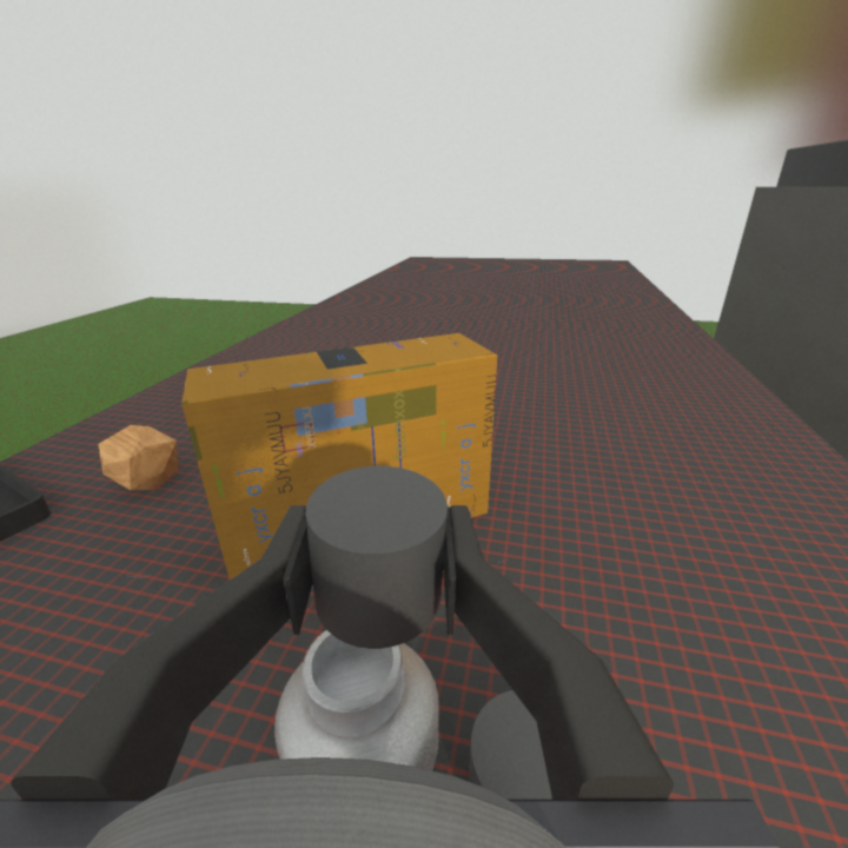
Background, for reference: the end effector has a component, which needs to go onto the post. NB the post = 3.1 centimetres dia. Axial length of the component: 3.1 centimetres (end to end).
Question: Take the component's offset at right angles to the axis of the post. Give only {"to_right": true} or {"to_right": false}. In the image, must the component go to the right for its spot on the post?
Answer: {"to_right": false}
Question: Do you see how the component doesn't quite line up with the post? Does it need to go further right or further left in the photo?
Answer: It needs to go further left.
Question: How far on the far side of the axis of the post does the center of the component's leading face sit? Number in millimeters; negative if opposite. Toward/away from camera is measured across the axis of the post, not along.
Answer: -4.0
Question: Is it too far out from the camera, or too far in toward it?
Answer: Too far in toward the camera, 4.0 mm.
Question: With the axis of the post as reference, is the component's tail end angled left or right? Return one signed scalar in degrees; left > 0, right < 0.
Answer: -3
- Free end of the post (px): [352, 660]
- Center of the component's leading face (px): [378, 593]
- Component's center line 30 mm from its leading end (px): [377, 505]
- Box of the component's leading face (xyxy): [315, 549, 441, 649]
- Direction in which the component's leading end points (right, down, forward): [-0.03, 0.90, 0.44]
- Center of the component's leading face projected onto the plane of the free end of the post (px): [384, 666]
